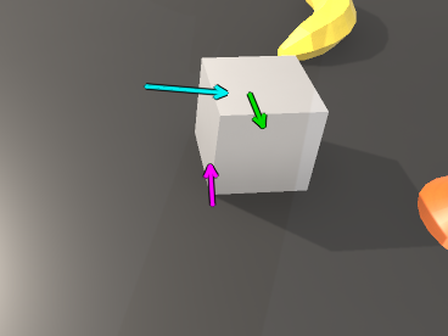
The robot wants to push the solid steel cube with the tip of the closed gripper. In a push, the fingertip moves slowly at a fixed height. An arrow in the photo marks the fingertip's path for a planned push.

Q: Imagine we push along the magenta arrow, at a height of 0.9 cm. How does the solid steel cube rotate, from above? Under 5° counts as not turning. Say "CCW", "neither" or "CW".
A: CW
